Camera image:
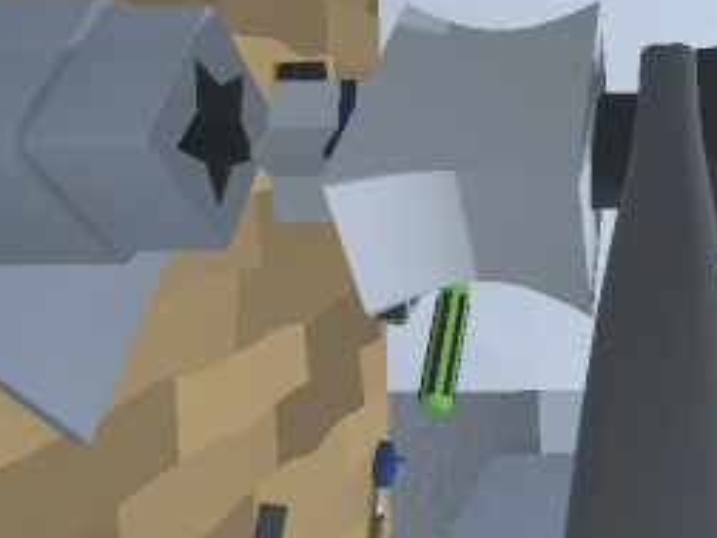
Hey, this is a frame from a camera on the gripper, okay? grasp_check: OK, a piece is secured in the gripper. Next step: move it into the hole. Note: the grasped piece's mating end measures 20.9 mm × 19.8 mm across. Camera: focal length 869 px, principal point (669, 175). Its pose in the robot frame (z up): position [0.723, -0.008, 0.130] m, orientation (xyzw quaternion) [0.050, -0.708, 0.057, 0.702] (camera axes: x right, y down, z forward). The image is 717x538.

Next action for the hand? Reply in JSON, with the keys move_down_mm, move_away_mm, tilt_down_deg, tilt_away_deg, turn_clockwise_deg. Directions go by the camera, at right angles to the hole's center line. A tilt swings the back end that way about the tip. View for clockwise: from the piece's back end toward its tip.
{"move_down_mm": -3.6, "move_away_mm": 11.4, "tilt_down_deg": 0, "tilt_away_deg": 0, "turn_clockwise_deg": -12}

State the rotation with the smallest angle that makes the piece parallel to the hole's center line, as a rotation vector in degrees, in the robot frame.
[0, 0, 0]

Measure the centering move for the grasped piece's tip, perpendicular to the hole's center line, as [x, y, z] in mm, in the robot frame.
[-10.5, -5.7, 0.0]

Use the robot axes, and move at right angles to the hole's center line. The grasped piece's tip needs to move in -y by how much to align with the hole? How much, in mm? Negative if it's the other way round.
+5.7

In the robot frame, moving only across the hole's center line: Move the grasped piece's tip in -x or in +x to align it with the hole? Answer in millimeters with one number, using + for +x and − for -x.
-10.5

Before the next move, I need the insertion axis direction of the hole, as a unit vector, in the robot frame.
[0.00, 0.00, -1.00]
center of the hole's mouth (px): (220, 129)
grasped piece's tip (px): (282, 151)
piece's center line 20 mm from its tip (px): (413, 149)
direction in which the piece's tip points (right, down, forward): [-1.00, 0.01, 0.01]

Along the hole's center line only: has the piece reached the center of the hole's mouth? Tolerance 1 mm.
no
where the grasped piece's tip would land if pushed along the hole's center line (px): (181, 152)
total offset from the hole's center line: 12.0 mm
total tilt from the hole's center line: 0.0°
